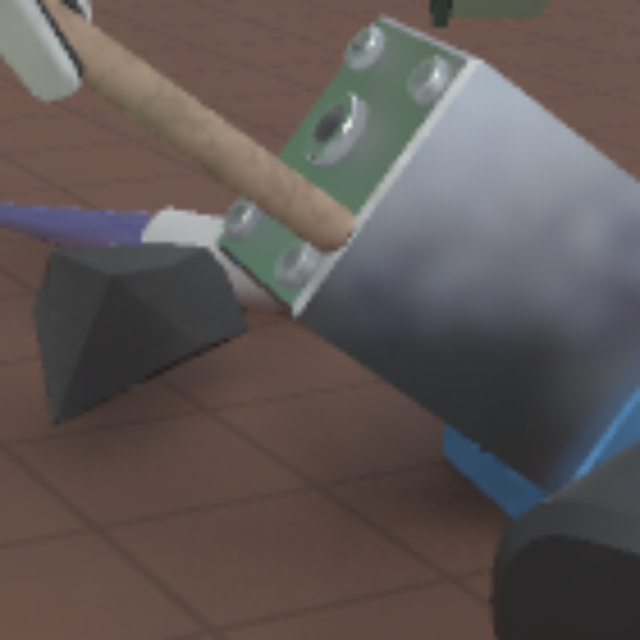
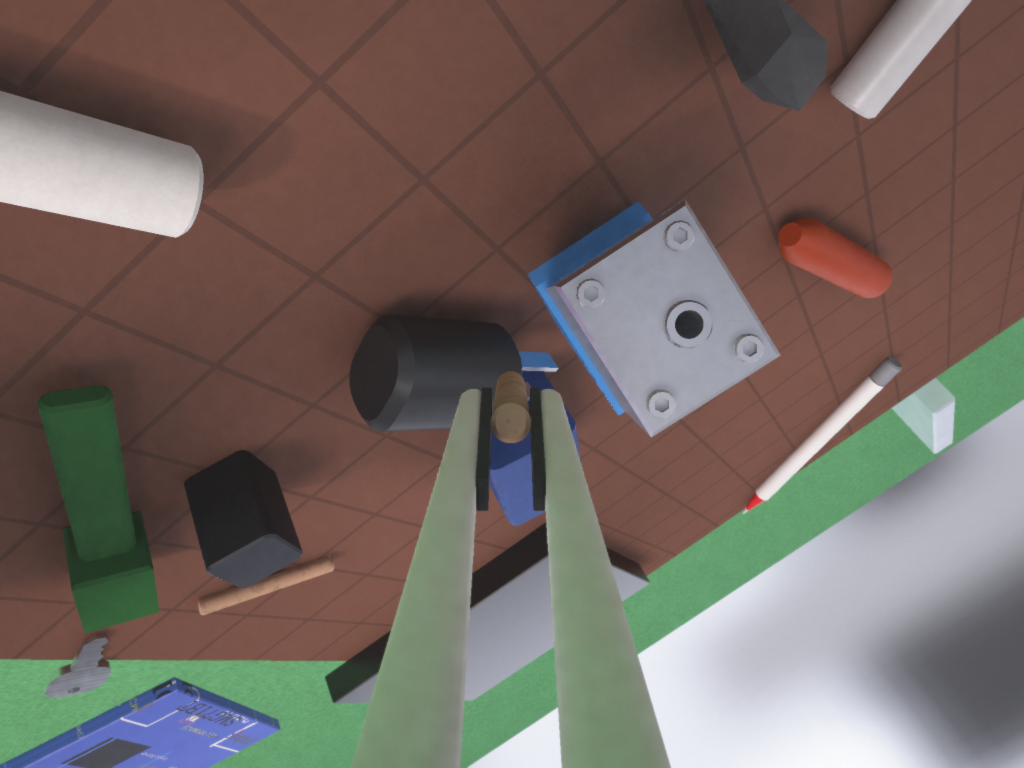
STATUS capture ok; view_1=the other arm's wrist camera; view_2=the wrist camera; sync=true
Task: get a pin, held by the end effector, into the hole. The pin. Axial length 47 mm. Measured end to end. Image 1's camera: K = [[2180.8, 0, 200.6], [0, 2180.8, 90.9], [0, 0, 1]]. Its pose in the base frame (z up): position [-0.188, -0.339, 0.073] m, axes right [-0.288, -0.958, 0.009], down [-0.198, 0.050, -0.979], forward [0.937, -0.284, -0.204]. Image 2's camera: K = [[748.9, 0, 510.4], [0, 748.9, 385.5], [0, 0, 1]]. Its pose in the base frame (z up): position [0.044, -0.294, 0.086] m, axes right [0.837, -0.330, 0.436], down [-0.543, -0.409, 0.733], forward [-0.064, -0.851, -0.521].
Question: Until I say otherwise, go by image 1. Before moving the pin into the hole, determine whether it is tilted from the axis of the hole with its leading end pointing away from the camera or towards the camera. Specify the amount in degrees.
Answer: 0°

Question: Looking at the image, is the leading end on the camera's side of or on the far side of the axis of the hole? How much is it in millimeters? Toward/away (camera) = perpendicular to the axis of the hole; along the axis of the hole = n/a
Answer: camera's side, 38.1 mm
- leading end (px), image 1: (341, 236)
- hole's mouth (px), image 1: (328, 124)
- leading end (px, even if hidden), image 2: (510, 385)
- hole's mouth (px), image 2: (689, 324)
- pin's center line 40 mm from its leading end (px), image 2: (510, 415)
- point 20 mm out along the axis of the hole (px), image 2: (715, 328)
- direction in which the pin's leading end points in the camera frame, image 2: [0.00, -0.12, 0.99]
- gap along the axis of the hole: 7.3 mm
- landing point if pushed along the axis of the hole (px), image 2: (510, 381)
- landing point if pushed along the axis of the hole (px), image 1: (388, 270)

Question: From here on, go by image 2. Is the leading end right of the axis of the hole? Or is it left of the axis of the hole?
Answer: left

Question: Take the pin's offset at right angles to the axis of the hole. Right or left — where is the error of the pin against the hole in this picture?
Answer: Left
